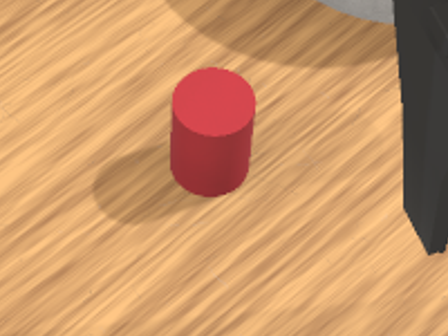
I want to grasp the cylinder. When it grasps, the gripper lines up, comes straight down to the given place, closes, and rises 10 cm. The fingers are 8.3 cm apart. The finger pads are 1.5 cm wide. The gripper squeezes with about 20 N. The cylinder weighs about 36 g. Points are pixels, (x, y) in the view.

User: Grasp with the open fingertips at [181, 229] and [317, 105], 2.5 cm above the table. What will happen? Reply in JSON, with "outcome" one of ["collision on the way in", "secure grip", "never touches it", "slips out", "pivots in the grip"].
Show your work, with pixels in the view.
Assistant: Way in: clear.
The fingers overlap it by 2.0 cm from their tips.
They meet a corner or a slope.
That's too steep for friction to hold.
Answer: {"outcome": "slips out"}
